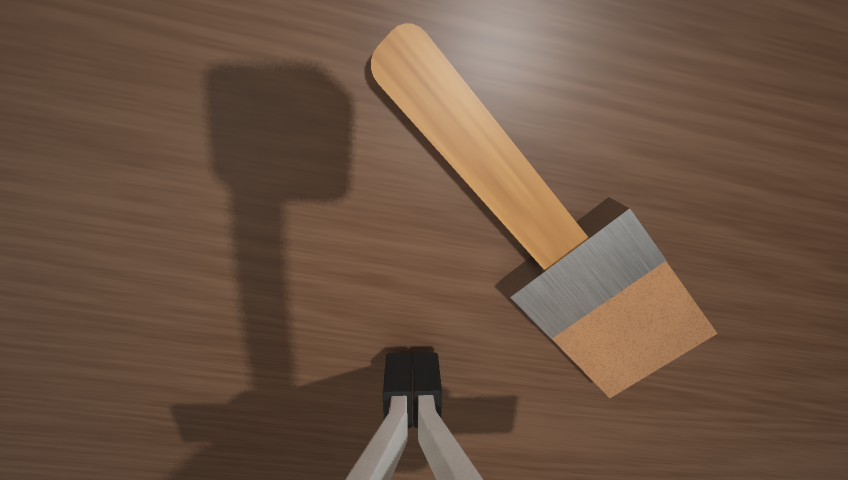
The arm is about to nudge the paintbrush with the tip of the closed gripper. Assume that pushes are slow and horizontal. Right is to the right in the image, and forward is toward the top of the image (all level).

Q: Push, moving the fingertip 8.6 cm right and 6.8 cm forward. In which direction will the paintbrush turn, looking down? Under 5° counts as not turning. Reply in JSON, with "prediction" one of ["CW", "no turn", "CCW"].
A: {"prediction": "CCW"}

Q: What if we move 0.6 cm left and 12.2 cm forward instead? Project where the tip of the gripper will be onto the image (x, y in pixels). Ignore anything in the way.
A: (386, 35)

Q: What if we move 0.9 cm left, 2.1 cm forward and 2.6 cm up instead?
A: (385, 379)

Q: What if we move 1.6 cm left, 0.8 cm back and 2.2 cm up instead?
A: (370, 431)
